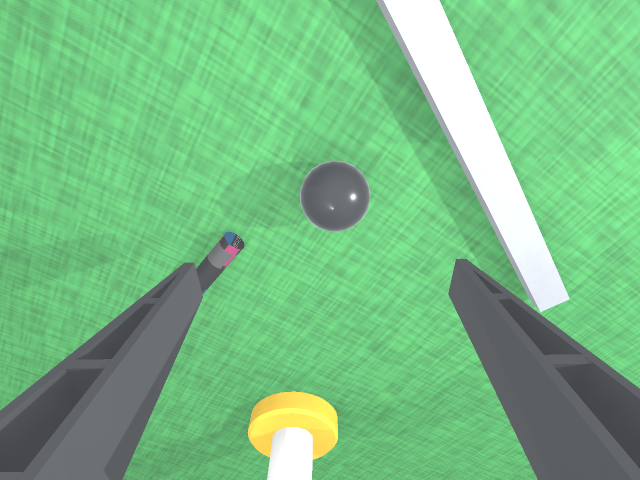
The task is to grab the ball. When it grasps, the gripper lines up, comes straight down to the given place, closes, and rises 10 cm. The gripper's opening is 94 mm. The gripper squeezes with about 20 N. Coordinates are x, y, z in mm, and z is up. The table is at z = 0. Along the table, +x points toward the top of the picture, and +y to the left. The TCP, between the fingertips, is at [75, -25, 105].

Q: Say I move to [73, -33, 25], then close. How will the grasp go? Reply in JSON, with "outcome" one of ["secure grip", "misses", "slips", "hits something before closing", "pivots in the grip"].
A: {"outcome": "secure grip"}

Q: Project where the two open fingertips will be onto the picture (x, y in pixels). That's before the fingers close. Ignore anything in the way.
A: [257, 203] and [416, 200]

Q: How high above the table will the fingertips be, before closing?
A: 25 mm
